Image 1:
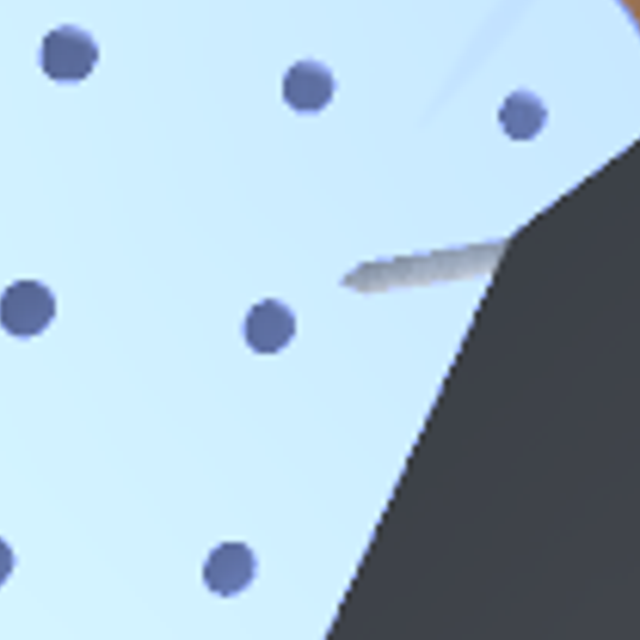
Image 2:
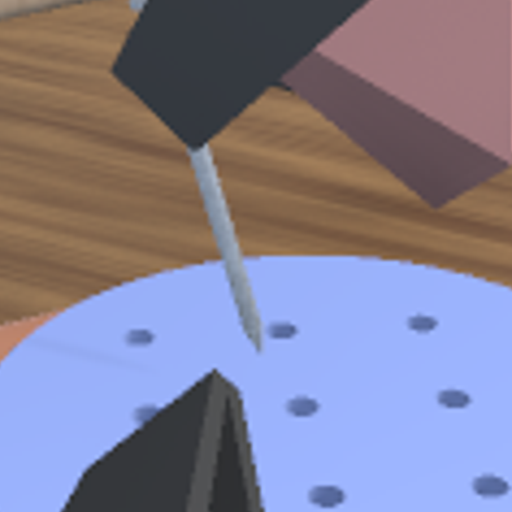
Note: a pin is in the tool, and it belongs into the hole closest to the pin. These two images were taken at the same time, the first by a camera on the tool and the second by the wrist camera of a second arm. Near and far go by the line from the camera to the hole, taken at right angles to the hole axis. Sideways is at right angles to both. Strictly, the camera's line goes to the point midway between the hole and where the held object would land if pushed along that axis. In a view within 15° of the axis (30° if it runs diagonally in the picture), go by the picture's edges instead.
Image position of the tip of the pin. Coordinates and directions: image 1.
(340,282)

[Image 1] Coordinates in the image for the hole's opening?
(269,326)

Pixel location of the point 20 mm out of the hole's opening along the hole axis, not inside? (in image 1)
(377,387)

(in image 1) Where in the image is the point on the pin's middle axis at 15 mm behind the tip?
(461,263)

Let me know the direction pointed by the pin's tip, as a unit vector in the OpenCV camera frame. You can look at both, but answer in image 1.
[-0.60, 0.20, 0.77]

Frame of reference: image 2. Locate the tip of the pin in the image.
(260,353)

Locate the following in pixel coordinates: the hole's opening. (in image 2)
(301,406)

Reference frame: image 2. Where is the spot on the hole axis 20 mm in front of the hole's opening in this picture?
(306,252)

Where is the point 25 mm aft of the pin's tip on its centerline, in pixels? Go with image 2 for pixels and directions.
(199,152)

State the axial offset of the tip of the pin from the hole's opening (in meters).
0.0060 m

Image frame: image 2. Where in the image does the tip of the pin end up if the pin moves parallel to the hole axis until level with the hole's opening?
(260,397)

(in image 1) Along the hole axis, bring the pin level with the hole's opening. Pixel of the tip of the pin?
(309,268)

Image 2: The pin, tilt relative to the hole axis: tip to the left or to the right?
right

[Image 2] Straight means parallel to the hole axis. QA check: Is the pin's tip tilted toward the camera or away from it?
The tip is tilted 5° toward the camera.

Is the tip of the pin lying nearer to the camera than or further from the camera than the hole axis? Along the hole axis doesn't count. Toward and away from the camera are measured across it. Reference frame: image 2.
further

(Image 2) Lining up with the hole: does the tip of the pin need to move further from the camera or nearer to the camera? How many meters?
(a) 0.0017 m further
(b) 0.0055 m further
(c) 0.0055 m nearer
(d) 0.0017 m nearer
d

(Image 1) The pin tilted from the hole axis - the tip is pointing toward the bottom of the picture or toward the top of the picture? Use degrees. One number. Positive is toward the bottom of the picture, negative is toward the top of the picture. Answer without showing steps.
17

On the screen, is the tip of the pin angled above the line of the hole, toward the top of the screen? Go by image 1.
No
